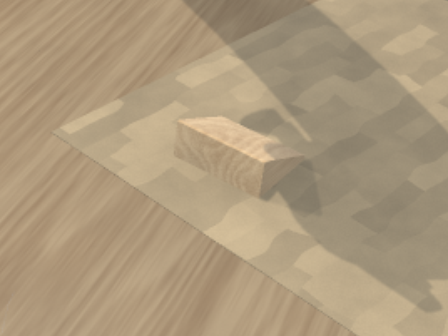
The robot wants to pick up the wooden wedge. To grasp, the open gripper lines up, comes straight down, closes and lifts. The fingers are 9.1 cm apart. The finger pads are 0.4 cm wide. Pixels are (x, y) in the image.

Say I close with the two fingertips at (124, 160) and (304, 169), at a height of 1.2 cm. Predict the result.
A finger catches its edge, and pushes it aside.
